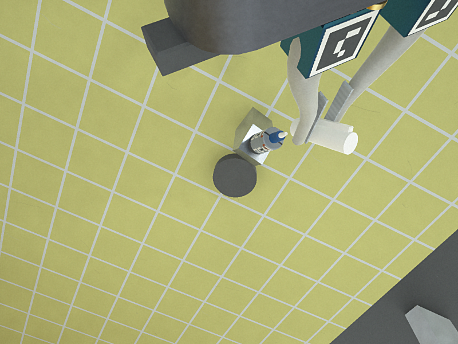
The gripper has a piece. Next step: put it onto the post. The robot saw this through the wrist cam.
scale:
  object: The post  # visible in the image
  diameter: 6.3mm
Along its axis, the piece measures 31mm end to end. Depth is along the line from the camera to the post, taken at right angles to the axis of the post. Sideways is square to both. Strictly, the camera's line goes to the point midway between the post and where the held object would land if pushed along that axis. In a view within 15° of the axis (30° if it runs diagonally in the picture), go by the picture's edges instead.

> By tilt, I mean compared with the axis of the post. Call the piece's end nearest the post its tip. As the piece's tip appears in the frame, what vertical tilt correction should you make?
Tip tilted down
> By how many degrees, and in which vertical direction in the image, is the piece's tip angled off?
28.4° up
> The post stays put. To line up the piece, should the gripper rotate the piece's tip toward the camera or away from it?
Rotate the tip 11.5° away from the camera.
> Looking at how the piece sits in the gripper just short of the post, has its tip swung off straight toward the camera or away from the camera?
Its tip has swung 11.5° toward the camera.
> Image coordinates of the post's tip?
(286, 133)
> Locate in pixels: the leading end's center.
(296, 127)
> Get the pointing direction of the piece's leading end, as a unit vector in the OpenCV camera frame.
[-0.56, -0.34, 0.75]
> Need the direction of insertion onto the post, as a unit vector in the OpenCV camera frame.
[-0.27, 0.05, 0.96]
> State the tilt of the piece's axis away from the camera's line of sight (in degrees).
49.4
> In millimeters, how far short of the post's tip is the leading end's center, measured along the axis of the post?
11.3 mm
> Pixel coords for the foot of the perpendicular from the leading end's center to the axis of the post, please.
(296, 129)
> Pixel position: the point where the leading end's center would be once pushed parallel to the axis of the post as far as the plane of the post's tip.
(286, 131)
